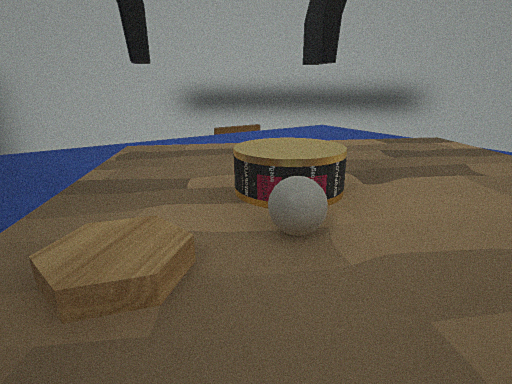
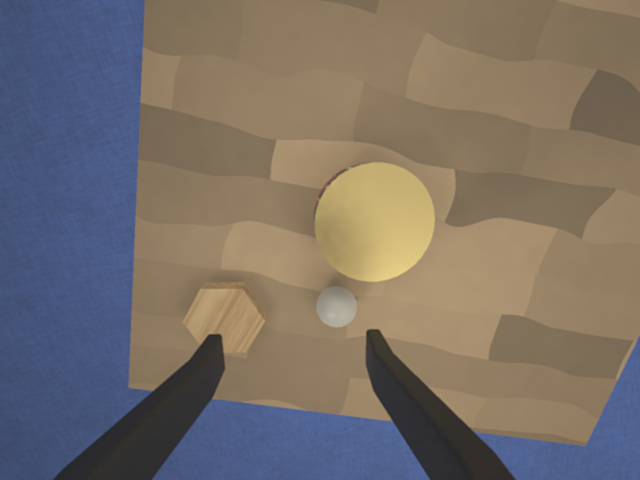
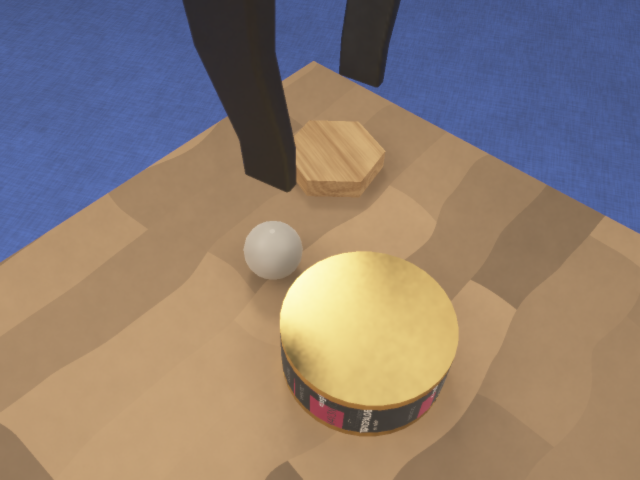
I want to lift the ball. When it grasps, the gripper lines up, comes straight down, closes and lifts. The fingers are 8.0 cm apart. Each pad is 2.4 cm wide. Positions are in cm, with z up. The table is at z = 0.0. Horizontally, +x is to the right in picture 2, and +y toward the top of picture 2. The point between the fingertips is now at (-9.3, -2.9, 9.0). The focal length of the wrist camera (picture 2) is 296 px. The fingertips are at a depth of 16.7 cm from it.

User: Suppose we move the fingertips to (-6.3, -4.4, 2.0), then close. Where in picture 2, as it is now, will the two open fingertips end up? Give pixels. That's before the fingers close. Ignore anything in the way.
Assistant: (286, 314) and (385, 312)

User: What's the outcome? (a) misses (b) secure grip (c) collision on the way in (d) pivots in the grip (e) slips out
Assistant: b

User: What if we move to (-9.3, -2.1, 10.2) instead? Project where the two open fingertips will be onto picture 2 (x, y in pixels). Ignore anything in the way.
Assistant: (216, 353) and (370, 348)

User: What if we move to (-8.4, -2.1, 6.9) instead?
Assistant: (246, 320) and (374, 317)

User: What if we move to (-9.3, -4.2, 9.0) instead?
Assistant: (225, 371) and (364, 367)

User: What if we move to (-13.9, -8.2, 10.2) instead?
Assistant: (143, 450) and (286, 444)

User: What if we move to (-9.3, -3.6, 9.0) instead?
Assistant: (224, 364) and (365, 359)

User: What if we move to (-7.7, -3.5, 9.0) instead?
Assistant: (252, 360) and (392, 355)

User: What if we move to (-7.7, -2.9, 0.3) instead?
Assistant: (272, 289) and (365, 287)

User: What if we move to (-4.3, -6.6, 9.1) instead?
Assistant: (313, 406) and (446, 401)
